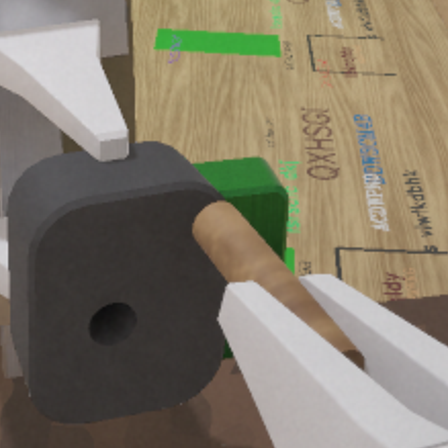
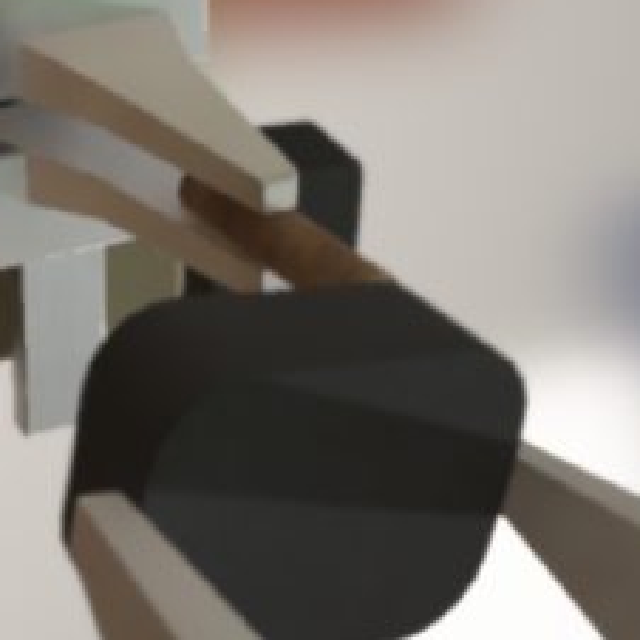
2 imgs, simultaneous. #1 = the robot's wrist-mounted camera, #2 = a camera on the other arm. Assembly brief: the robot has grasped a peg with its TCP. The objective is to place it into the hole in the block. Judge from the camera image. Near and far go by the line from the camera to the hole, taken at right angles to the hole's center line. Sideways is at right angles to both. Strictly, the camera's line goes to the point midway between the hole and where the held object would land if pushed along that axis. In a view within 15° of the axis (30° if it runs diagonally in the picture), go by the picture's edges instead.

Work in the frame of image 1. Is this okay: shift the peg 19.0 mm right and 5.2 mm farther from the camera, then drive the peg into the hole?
Not yet. That move goes the wrong way. Swing the peg's rear end 6° closer to the camera, pivoting on its tip. Shift the peg 19.0 mm left and 5.2 mm farther from the camera. Then guide it straight in.
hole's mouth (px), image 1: [112, 324]
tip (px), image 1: [215, 223]
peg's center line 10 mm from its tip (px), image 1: [246, 261]
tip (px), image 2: [374, 305]
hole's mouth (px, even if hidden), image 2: [235, 460]
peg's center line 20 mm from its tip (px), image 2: [267, 230]
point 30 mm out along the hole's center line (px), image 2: [123, 334]
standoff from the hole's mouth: 2.3 mm
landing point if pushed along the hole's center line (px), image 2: [387, 315]
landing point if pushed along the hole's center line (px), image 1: [209, 216]
